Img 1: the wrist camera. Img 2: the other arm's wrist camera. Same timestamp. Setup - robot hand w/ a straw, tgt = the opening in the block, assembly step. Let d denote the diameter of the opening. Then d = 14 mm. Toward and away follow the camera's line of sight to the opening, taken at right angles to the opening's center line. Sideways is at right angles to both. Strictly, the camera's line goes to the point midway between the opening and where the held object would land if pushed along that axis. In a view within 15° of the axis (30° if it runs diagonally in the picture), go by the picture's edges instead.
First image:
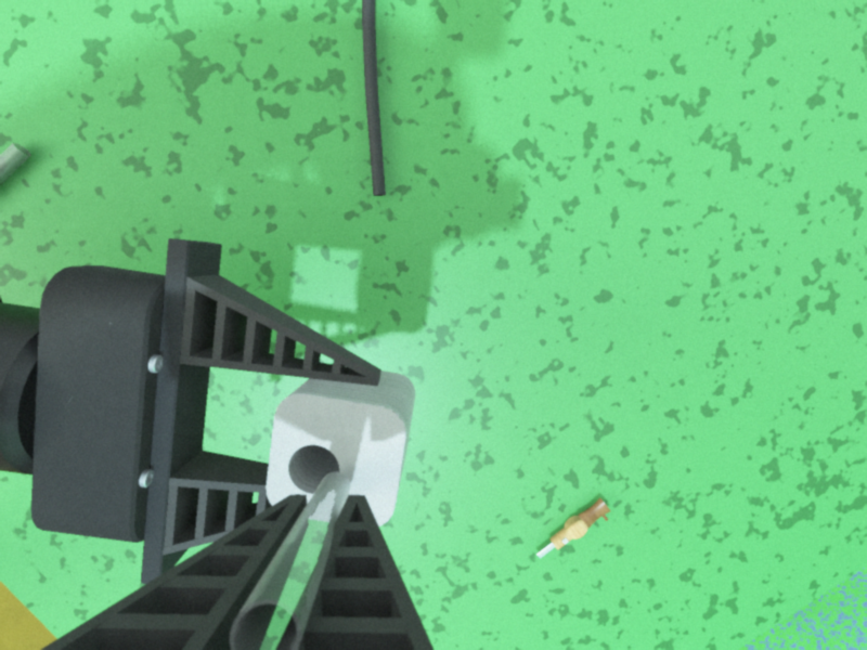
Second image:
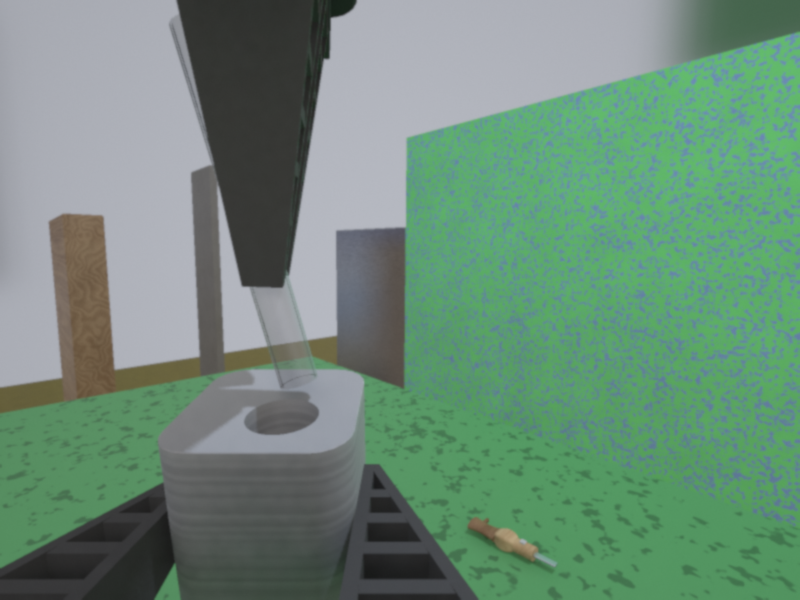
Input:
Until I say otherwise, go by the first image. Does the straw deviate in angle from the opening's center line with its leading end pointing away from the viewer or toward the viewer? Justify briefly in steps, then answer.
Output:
If it were straight, the straw would be seen about 29° from end-on
It's seen about 14° from end-on
Its back end leans 29 - 14 = 15° toward the viewer, so its leading end points away from the viewer
Final answer: Away
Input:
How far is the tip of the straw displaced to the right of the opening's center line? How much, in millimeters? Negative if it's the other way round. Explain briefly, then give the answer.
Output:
Leading end at [335, 487], opening at [313, 469]
Gap along the axis ≈ 3.9 mm
Pushed straight in, it lands at [338, 480]
Its miss has a component of 26.9 px to the right
Scale that way ≈ 3.72 px/mm
Offset = 26.9 / 3.72 = 7.2 mm
Final answer: +7.2
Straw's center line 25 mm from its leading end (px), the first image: [322, 515]
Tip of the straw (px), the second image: [299, 381]
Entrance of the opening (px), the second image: [282, 415]
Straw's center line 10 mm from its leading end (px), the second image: [285, 335]
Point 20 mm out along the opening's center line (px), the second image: [275, 315]
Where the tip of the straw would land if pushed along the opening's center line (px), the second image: [300, 399]
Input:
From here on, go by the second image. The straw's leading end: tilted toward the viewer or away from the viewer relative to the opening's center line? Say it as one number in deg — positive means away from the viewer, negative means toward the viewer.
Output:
-9
